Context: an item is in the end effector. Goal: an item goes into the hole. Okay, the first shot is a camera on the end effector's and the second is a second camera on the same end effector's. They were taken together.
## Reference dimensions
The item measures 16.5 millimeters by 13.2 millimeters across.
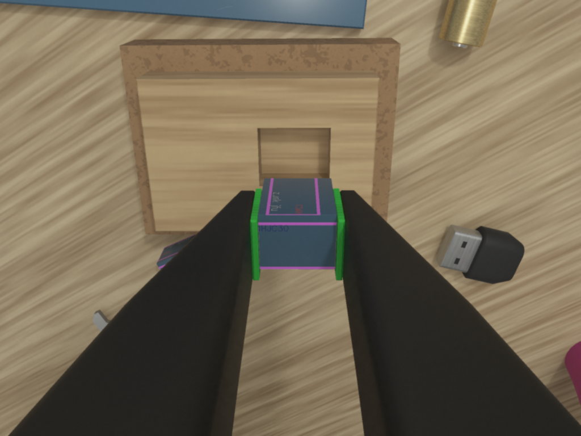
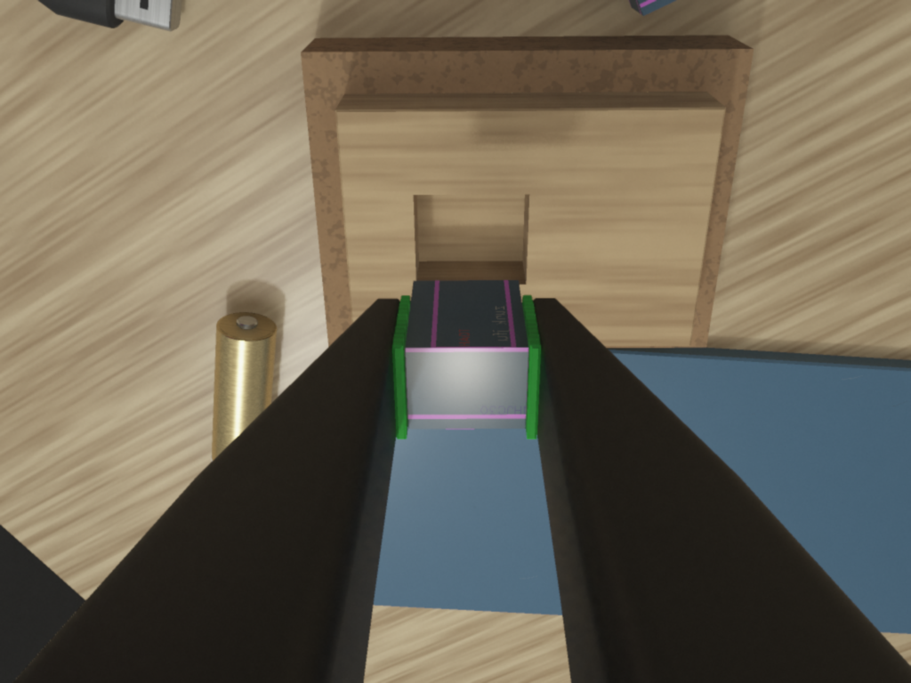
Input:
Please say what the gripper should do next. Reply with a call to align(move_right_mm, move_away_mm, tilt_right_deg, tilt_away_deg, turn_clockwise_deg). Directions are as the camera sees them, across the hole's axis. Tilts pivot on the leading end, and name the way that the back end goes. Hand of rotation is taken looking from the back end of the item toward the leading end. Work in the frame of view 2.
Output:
align(1.1, 0.5, 0, 0, 0)
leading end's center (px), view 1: (297, 202)
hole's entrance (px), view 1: (294, 157)
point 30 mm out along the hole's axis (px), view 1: (293, 194)
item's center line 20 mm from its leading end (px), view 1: (297, 239)
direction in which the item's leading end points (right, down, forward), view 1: [0.02, -0.42, 0.91]
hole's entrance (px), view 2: (471, 240)
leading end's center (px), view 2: (466, 317)
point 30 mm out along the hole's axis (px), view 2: (472, 308)
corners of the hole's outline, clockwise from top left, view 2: (413, 194), (529, 194), (526, 284), (416, 284)
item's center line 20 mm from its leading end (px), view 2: (466, 383)
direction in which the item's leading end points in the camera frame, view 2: [0.01, -0.48, 0.88]
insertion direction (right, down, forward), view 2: [0.01, -0.48, 0.88]
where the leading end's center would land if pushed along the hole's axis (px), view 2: (465, 238)
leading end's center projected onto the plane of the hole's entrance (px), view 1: (297, 159)
